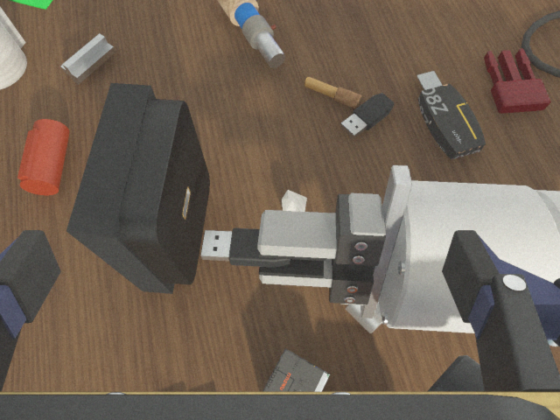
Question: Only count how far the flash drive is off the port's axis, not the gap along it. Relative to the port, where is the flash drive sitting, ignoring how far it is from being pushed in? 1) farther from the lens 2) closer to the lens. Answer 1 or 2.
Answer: 2

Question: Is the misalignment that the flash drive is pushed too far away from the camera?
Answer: No

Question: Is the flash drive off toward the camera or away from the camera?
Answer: toward the camera

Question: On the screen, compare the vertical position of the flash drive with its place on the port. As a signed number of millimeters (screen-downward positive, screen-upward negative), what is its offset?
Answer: +17.6 mm

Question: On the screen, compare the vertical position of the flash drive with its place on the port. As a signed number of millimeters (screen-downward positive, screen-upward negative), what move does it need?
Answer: -17.6 mm

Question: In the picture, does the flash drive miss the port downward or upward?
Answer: It misses downward in the picture.
